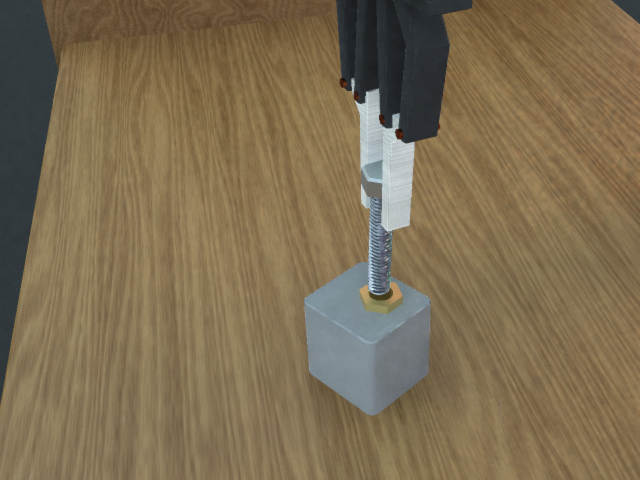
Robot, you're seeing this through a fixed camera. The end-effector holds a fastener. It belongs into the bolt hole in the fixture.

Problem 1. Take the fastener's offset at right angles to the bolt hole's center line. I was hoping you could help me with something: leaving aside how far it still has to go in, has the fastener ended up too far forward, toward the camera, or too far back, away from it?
back
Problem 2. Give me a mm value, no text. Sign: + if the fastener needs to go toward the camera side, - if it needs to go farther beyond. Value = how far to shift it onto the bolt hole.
2
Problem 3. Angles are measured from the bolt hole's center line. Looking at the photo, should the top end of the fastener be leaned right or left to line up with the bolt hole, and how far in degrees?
Left, 2°
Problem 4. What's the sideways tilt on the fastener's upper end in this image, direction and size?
Right, 2°
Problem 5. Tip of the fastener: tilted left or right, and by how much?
Left by 2°
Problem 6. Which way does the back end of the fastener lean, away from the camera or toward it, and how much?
Toward the camera, 5 degrees.
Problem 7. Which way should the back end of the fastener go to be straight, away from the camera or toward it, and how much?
Away from the camera, 5 degrees.
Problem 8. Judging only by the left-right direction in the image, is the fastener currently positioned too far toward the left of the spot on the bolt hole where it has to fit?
Yes
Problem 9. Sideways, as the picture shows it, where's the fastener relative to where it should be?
Too far left
